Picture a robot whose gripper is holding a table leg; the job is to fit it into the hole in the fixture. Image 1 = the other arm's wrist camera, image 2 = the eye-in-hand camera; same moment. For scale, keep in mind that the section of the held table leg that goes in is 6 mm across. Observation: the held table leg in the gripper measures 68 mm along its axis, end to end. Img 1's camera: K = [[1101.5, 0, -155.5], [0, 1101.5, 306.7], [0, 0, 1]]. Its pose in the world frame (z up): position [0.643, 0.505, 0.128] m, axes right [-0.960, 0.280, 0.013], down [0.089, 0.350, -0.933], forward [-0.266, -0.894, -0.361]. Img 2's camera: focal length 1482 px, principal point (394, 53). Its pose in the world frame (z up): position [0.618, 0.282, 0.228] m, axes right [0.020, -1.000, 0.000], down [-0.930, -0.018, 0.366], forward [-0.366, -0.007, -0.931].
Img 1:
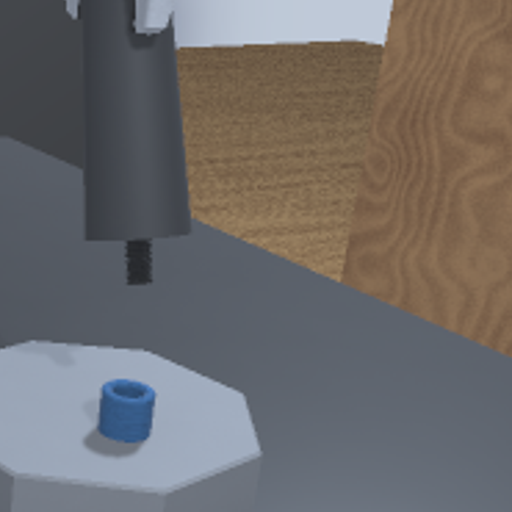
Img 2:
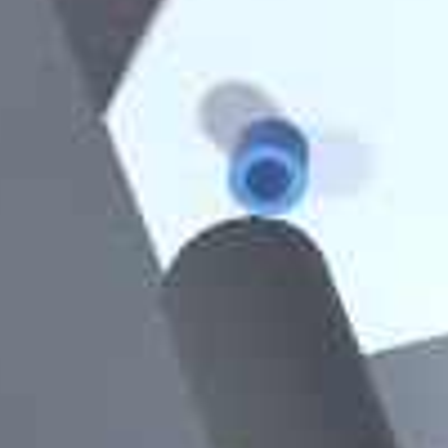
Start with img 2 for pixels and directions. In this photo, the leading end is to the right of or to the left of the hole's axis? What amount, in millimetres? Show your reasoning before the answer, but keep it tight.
Leading end at (232, 257), hole at (266, 182)
Gap along the axis ≈ 27.5 mm
Pushed straight in, it lands at (250, 170)
Its miss has a component of 18.4 px to the left
Scale that way ≈ 6.37 px/mm
Offset = 18.4 / 6.37 = 2.9 mm
So: Left, 2.9 mm
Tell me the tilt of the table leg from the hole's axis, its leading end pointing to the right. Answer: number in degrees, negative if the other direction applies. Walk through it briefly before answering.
Leading end at (232, 257)
30 mm back along its center line: (275, 372)
If it were straight, that would be at (207, 379)
The difference has a component of 65.5 px to the right
At about 8.26 px/mm, that's 65.5 / 8.26 = 7.9 mm
Its rear end leans asin(7.9 / 30) = 15° that way, so its leading end points to the left
So: -15
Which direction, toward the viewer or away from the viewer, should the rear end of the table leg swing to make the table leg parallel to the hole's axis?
Away
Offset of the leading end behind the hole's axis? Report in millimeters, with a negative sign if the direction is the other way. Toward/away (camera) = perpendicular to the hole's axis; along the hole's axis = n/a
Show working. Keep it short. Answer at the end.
Img 2: leading end at (232, 257), hole at (266, 182)
Img 1: leading end at (140, 283), hole at (128, 389)
Let g be the gap along the axis, d the offset away from img 2's camera, and s the offset to the right in img 2
s ≈ -2.9 mm
In img 2 it looks 11.1 mm out along the axis: 0.45 g + 0.89 d + 0.01 s = 11.1
In img 1 it looks 23.7 mm out along the axis: 0.91 g + 0.15 d + 0.38 s = 23.7
Solving: g = 27.5 mm, d = -1.4 mm
So: -1.4
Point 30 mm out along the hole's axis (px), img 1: (142, 268)
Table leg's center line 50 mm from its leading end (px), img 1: (128, 54)
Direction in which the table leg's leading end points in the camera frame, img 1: [0.08, 0.99, 0.11]
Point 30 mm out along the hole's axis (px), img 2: (249, 278)
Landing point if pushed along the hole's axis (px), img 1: (127, 395)
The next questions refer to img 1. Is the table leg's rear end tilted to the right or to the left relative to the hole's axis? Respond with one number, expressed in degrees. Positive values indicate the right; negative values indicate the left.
-9
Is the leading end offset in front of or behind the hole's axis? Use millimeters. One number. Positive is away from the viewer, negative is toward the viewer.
-3.2
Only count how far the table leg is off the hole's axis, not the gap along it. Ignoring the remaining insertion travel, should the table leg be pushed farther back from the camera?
Yes.
